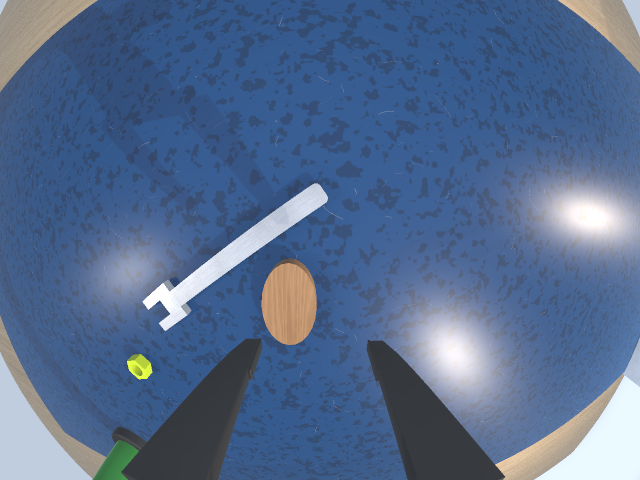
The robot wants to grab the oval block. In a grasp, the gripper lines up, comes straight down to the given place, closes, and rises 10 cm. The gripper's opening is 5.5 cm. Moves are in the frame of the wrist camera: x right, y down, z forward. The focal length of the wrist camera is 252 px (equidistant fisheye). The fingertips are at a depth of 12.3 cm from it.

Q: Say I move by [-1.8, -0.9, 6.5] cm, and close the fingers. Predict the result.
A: It's held firmly, and lifts cleanly.

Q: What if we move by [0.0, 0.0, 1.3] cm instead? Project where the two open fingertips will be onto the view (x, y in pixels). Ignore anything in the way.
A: [267, 334] and [363, 336]

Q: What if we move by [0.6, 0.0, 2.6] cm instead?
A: [281, 327] and [369, 328]

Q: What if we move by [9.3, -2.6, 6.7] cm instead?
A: [400, 276] and [459, 274]

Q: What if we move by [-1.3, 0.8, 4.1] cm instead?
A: [257, 330] and [337, 332]
